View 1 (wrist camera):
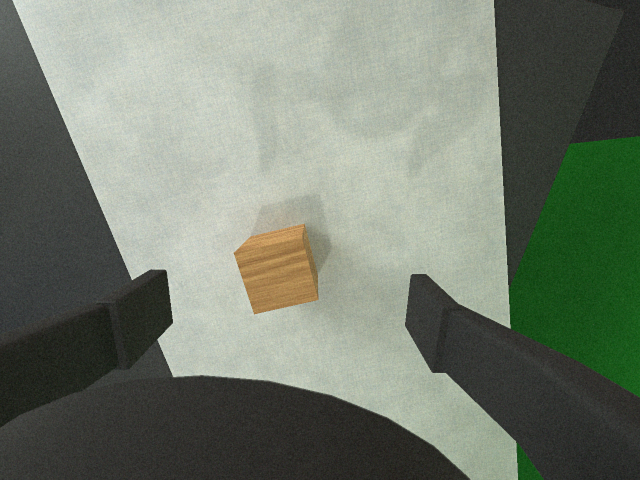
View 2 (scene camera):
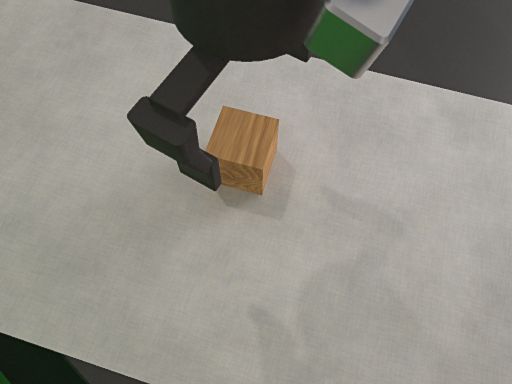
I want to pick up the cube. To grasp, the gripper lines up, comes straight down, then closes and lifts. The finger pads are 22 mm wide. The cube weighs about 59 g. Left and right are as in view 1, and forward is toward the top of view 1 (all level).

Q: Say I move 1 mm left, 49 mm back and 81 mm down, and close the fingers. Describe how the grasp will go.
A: It slips out as the fingers close.

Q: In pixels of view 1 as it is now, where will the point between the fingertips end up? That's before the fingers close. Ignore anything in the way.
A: (300, 309)

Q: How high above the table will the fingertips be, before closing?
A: 30 mm

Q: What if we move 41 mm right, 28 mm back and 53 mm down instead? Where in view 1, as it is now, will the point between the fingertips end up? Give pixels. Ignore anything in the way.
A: (362, 300)

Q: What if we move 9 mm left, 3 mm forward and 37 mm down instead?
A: (279, 263)
